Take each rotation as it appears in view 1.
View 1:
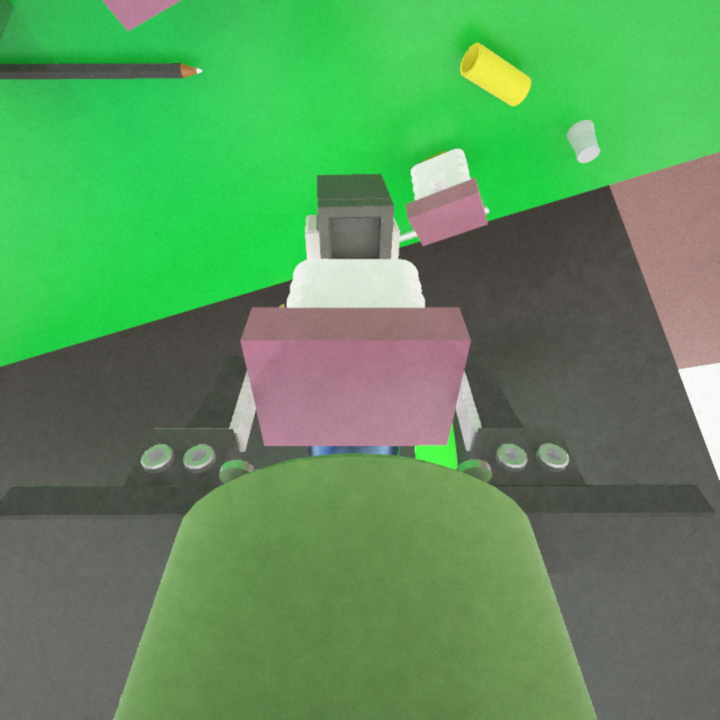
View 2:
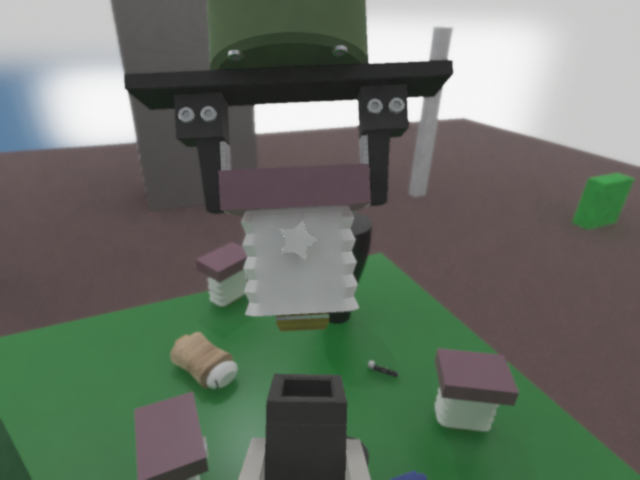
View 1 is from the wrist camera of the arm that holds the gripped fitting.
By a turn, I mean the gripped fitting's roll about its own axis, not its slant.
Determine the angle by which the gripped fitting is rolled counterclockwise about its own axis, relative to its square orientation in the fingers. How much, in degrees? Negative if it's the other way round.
0
